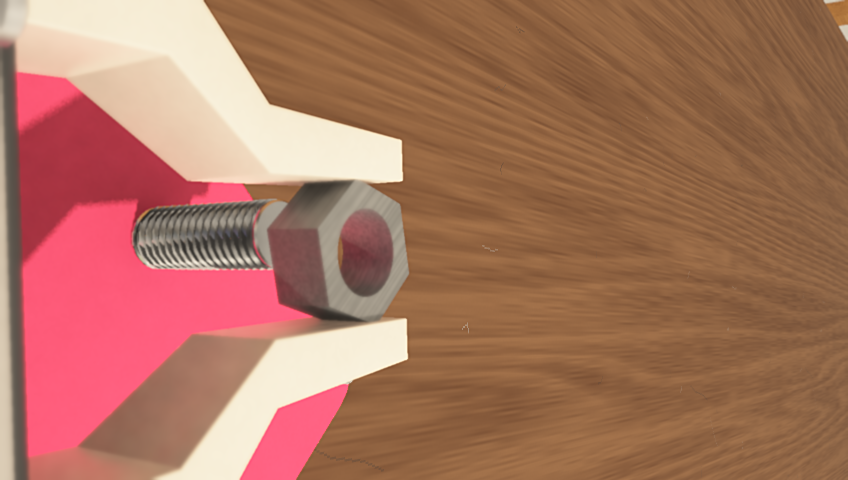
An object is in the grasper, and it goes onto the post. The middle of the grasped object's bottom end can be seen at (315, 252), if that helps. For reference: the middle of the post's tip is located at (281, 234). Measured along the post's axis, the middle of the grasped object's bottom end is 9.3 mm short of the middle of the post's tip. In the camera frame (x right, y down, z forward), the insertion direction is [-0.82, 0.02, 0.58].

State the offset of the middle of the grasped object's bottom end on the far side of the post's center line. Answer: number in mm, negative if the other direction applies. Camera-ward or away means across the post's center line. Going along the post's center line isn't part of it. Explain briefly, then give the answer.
Leading end at (315, 252), post at (281, 234)
Gap along the axis ≈ 9.3 mm
Pushed straight on, it lands at (264, 253)
Its miss has a component of 17.4 px closer to the camera
Scale that way ≈ 5.3 px/mm
Offset = 17.4 / 5.3 = 3.3 mm
Answer: -3.3

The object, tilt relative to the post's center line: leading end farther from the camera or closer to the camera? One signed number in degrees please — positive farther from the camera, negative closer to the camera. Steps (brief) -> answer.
If it were straight, the object would be seen about 47° from end-on
It's seen about 47° from end-on
Its tail end leans 47 - 47 = 0°
Answer: 0
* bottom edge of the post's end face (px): (281, 268)
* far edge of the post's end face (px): (305, 233)
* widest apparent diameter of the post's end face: 69 px
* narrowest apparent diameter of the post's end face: 49 px
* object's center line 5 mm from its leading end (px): (344, 252)
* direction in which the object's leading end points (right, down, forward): [-0.82, 0.01, 0.58]
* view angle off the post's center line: 45°
